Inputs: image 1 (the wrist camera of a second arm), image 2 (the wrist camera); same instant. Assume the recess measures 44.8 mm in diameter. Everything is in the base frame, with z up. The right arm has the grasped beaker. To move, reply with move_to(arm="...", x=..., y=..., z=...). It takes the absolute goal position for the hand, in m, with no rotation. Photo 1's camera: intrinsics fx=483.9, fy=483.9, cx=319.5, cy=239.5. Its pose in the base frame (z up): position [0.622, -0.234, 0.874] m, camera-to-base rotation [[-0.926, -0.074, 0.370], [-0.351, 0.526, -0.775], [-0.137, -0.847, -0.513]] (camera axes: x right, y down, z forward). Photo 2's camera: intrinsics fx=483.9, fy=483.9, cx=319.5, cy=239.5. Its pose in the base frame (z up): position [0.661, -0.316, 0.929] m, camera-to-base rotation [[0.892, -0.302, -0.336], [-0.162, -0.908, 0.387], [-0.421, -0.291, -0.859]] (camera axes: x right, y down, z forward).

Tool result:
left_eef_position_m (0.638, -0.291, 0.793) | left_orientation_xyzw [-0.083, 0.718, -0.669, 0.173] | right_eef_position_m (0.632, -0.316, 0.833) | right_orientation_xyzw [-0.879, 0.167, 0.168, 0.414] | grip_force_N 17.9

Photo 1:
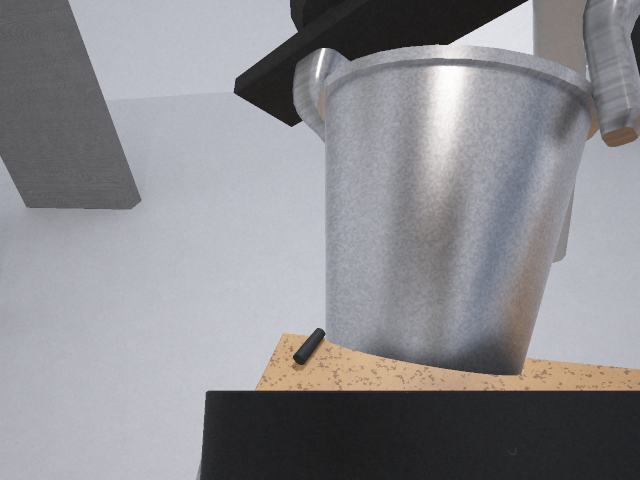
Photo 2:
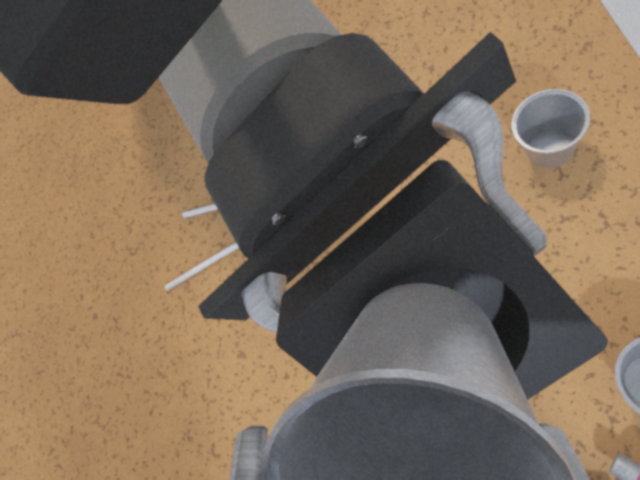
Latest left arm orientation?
[-0.083, 0.718, -0.669, 0.173]
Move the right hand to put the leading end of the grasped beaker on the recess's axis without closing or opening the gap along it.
move_to(arm="right", x=0.636, y=-0.320, z=0.828)
